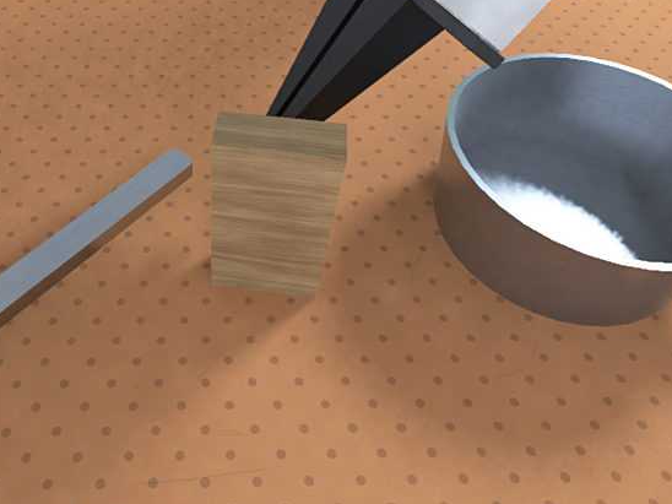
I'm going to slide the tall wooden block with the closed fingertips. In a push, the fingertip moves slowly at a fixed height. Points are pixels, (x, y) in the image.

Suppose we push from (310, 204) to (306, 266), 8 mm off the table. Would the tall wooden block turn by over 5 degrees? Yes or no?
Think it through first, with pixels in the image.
In the image, it goes mostly down.
The center of mass is at (271, 213). Projected to the push's height, it's at (266, 265).
The push's line passes right of the center of mass.
Pushing down, right of the center of mass, turns it clockwise.
Answer: Yes
